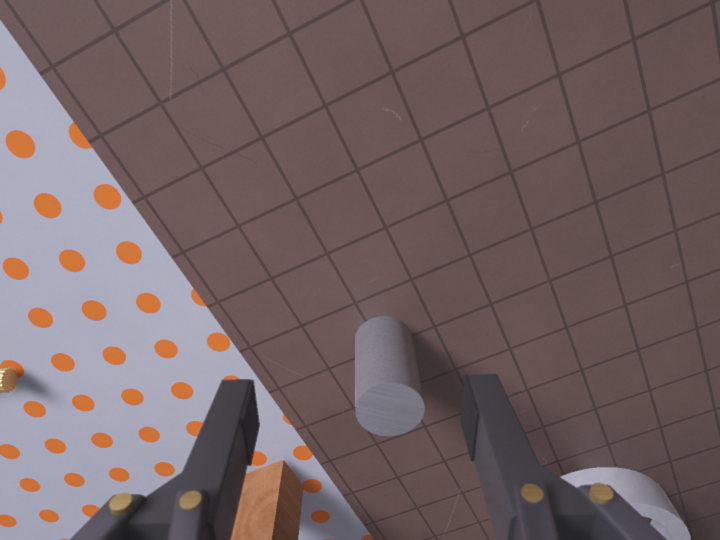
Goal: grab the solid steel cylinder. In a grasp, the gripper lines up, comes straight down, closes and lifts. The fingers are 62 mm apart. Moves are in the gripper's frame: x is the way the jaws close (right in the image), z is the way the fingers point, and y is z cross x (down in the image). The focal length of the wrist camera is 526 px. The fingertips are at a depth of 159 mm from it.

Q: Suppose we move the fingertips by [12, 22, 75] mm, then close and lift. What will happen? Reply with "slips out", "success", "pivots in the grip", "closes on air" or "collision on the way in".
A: slips out

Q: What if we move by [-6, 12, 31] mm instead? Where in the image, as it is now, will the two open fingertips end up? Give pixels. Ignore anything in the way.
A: [258, 371] and [429, 368]

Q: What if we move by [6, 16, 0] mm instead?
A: [281, 441] and [477, 437]

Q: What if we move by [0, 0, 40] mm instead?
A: [274, 329] and [442, 326]

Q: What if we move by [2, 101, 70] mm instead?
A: [303, 461] and [425, 459]
